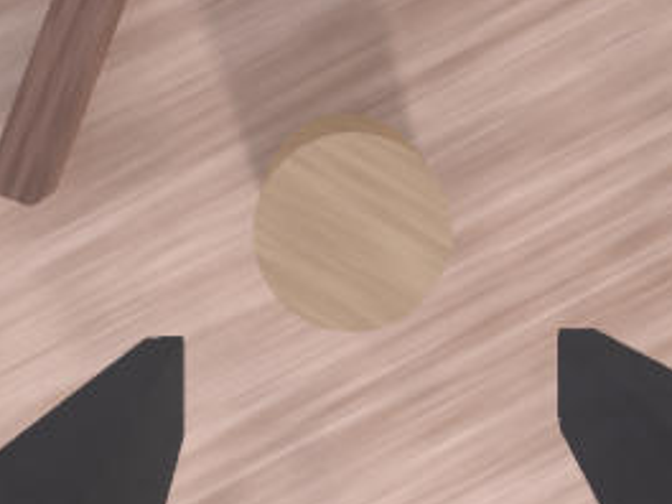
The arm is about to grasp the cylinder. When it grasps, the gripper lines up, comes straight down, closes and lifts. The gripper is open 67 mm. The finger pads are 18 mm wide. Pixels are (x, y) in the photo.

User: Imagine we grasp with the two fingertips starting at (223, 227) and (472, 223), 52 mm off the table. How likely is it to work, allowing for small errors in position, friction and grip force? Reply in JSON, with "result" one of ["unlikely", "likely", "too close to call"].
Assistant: {"result": "too close to call"}
